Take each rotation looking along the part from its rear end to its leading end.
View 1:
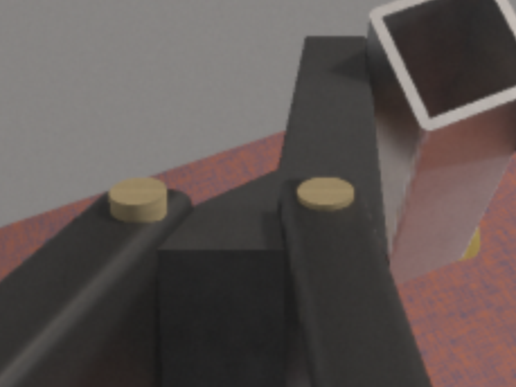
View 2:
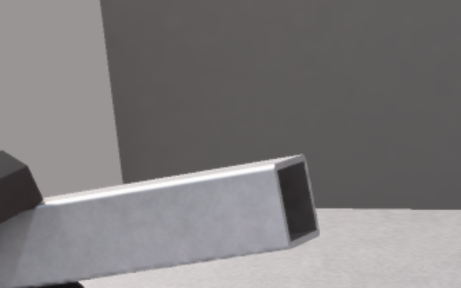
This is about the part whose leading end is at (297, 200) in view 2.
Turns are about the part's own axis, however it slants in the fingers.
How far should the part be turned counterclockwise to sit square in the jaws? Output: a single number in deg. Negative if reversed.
-21.9
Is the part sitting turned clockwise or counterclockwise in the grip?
counterclockwise
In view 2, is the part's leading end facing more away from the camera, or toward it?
toward
